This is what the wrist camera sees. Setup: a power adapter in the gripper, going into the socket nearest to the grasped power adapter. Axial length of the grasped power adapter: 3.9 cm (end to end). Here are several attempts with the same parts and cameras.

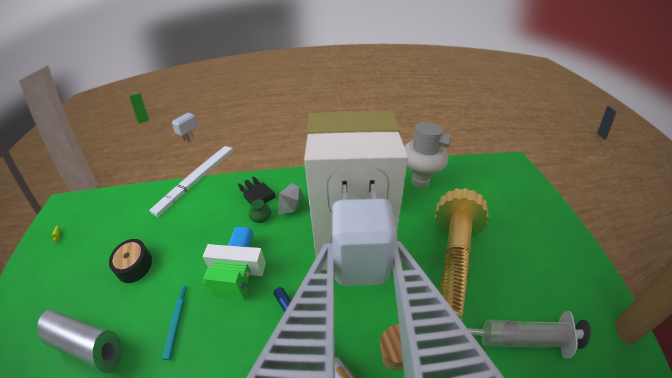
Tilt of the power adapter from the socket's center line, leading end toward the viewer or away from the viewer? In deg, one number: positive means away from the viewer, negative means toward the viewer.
-1
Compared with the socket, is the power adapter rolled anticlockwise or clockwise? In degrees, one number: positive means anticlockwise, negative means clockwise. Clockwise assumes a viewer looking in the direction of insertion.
0
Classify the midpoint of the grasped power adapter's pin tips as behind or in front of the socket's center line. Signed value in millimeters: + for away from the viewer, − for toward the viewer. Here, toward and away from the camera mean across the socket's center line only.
0.0
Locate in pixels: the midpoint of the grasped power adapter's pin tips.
(358, 197)
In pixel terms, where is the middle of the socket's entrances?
(358, 194)
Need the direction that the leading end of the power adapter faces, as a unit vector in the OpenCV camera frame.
[-0.01, -0.65, 0.76]

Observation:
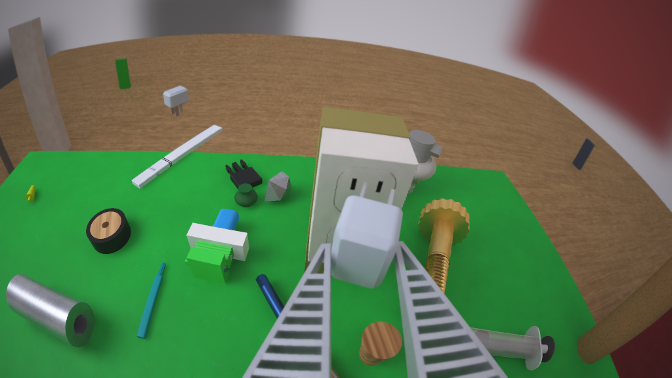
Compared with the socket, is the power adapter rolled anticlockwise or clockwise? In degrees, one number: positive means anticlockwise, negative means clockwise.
2
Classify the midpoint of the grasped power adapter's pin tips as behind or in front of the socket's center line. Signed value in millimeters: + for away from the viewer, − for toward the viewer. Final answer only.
-2.3
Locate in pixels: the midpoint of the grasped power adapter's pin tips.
(376, 198)
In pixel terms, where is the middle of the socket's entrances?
(364, 193)
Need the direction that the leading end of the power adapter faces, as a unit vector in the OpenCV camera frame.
[0.26, -0.64, 0.72]

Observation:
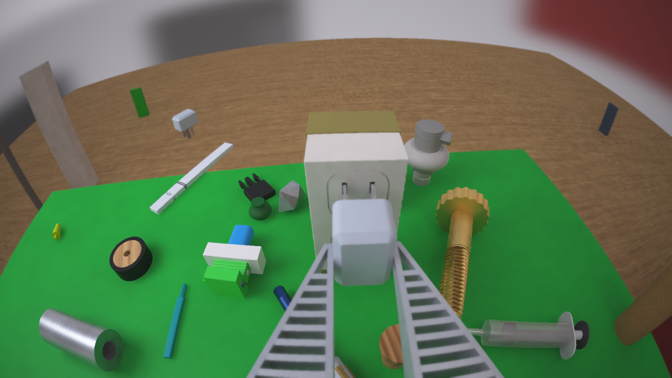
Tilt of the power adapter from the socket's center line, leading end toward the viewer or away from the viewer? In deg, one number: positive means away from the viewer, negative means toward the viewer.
0
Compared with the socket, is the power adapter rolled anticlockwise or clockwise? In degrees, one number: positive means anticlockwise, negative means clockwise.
0
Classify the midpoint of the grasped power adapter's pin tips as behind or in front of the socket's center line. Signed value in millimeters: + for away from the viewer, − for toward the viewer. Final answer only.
0.0
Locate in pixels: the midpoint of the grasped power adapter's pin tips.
(358, 197)
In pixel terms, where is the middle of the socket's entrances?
(358, 196)
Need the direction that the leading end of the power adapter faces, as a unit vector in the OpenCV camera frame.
[-0.01, -0.65, 0.76]

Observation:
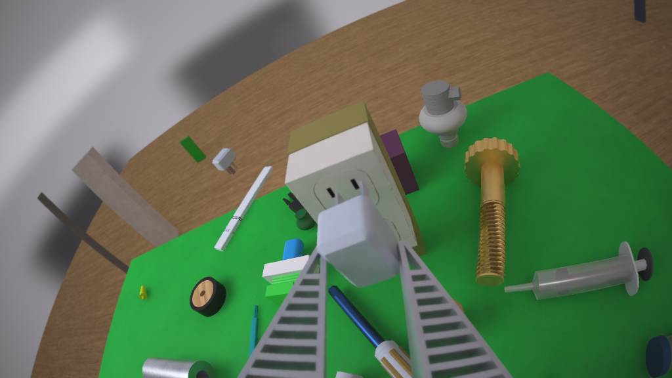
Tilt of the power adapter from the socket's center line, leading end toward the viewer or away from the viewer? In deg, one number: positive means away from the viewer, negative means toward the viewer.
2
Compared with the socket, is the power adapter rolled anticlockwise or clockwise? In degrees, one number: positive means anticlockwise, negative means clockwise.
6
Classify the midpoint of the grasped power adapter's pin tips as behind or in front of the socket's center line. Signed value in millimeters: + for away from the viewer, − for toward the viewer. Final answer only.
-5.0
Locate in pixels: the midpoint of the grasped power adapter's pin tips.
(356, 197)
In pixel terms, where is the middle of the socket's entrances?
(347, 195)
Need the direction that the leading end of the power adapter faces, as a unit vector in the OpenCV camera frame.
[-0.01, -0.65, 0.76]
